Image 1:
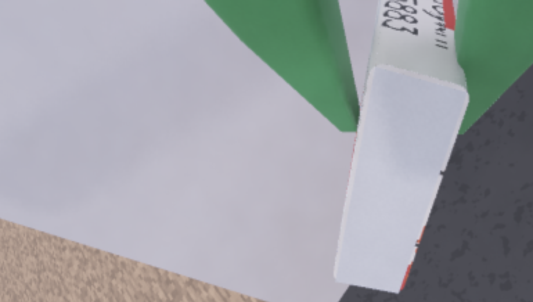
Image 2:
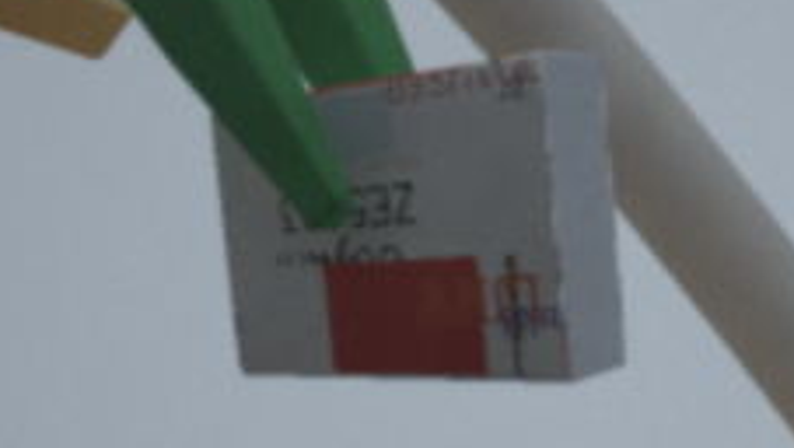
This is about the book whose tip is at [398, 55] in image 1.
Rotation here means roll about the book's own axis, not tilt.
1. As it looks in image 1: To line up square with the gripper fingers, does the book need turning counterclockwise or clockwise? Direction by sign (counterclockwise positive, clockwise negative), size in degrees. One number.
14
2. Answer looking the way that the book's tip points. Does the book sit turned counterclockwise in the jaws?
no
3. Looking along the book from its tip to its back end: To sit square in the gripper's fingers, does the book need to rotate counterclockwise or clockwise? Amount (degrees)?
clockwise, 14°
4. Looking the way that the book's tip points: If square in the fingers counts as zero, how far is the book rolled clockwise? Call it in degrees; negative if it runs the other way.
14
